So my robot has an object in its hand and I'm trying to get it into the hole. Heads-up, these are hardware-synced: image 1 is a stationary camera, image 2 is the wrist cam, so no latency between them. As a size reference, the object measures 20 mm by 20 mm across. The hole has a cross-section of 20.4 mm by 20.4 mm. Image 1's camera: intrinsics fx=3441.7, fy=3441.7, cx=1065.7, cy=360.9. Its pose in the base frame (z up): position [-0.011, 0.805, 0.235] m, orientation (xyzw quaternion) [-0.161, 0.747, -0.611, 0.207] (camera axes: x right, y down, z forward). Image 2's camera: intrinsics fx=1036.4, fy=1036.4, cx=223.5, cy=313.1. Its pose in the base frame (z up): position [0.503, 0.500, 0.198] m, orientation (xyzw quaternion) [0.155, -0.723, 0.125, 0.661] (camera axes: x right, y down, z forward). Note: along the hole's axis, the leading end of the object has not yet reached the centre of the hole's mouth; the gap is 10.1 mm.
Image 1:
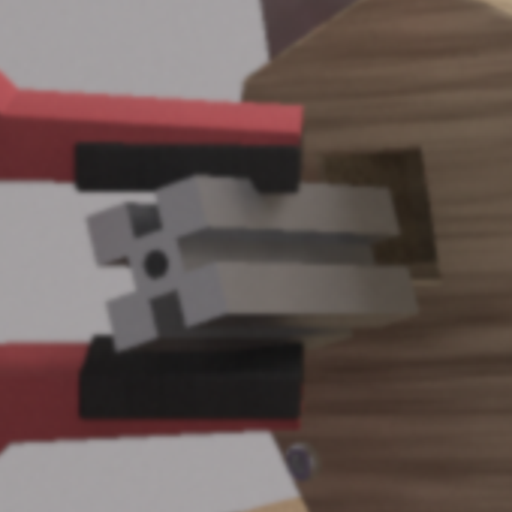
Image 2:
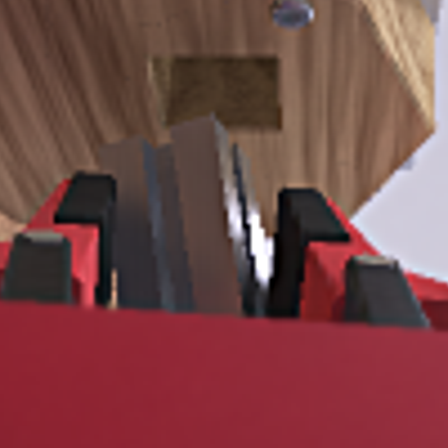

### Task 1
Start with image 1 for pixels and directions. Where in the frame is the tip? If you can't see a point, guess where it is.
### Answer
(351, 269)
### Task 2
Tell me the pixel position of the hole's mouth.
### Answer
(378, 218)
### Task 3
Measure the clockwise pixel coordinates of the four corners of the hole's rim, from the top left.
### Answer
(319, 156), (418, 151), (437, 280), (338, 283)
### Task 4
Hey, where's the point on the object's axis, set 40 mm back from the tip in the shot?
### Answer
(189, 265)
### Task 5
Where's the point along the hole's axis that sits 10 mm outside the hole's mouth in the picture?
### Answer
(335, 228)
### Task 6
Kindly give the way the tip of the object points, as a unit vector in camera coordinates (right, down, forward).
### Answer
[0.39, -0.01, 0.92]
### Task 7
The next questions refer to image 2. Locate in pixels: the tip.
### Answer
(176, 153)
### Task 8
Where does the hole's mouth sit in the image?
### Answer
(216, 96)
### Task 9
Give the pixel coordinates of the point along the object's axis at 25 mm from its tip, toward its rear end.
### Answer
(196, 292)
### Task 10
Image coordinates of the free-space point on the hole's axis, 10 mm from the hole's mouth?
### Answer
(212, 146)
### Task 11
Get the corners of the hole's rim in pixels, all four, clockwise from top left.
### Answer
(149, 59), (274, 59), (278, 129), (165, 128)
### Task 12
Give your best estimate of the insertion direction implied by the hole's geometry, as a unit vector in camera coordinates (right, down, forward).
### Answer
[0.06, -0.92, 0.39]
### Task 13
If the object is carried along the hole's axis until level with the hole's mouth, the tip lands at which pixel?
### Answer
(181, 102)
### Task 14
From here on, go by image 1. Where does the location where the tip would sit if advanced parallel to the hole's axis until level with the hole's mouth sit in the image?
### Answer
(394, 257)
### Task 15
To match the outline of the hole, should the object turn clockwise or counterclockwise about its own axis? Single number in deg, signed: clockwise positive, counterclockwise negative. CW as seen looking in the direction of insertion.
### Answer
14
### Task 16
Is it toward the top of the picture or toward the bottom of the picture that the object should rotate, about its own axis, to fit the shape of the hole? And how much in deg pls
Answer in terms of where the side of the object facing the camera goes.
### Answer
down, 14°
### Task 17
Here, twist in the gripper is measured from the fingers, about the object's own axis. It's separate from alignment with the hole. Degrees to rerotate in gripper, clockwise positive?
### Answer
+24°
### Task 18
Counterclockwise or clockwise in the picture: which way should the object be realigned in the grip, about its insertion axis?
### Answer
clockwise
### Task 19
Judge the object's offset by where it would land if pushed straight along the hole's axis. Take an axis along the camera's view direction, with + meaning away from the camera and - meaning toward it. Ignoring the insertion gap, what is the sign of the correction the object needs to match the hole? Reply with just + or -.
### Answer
+
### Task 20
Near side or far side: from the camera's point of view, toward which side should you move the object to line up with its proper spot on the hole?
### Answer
Far side
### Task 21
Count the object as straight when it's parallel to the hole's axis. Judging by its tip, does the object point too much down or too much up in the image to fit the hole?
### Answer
down
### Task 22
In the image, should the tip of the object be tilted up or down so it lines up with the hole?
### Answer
up
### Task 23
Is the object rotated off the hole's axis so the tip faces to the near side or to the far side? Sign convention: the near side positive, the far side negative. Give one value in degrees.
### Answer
-9
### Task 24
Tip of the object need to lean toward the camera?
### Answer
Yes
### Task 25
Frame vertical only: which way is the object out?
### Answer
Toward the bottom
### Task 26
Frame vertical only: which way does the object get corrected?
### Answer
Toward the top
